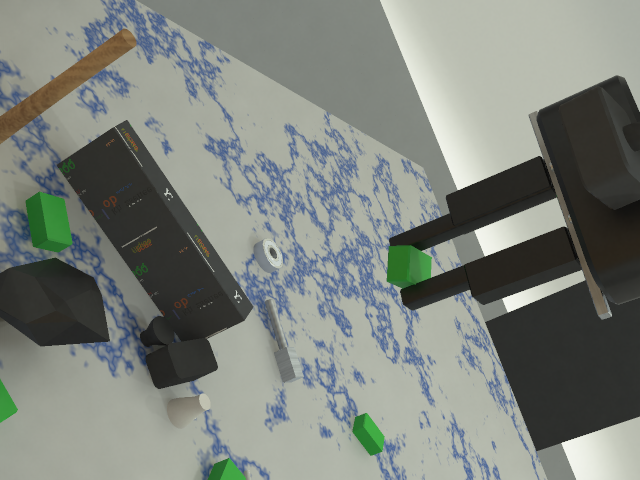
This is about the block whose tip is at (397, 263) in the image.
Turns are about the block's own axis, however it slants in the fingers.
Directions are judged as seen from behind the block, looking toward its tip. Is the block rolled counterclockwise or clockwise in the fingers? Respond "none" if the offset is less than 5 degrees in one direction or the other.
Counterclockwise

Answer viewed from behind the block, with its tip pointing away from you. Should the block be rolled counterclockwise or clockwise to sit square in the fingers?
Clockwise

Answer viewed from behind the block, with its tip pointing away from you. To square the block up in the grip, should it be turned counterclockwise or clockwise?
Clockwise
